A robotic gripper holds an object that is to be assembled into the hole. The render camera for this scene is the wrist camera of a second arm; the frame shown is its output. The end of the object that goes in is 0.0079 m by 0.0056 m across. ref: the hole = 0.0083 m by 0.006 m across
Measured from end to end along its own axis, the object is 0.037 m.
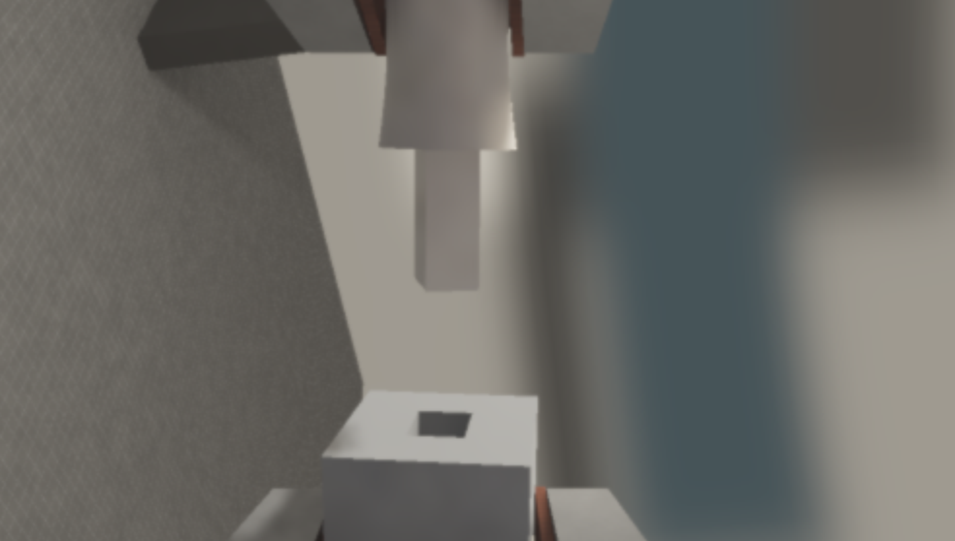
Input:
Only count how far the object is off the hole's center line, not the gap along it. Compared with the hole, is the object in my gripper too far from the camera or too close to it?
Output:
It's too far from the camera.
